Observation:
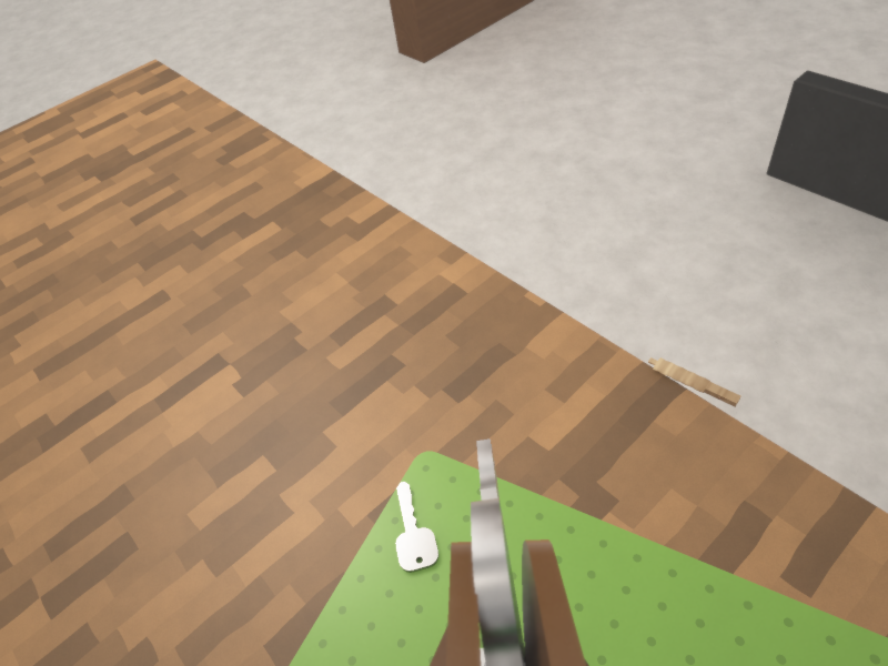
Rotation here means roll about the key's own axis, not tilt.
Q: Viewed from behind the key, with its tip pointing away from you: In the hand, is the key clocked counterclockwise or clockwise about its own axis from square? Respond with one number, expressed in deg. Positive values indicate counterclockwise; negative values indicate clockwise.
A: 7.4
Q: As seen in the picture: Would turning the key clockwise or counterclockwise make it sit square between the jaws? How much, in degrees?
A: clockwise, 7.4°
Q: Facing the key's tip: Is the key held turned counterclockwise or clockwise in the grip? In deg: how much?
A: clockwise, 7.4°
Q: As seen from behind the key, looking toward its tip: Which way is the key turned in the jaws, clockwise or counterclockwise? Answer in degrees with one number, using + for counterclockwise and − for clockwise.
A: 7.4
